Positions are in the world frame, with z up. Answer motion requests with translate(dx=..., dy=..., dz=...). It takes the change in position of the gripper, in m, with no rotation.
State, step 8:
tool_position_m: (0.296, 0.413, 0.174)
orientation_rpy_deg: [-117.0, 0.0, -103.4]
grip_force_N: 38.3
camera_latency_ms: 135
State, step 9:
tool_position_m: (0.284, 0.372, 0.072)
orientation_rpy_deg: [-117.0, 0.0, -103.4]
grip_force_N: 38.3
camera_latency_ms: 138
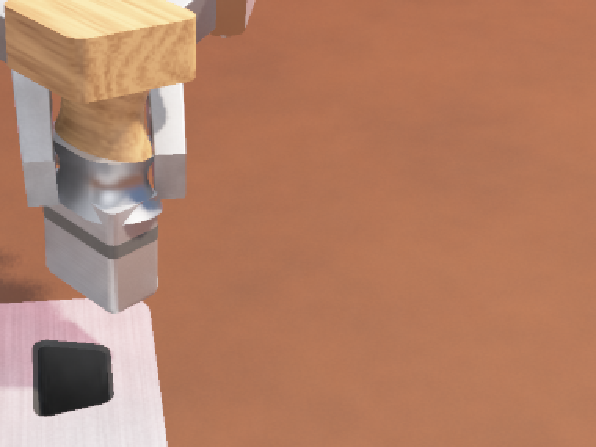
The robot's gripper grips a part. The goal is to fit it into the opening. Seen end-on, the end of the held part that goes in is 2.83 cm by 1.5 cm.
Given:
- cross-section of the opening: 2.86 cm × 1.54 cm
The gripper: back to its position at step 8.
translate(dx=0.012, dy=0.041, dz=0.102)
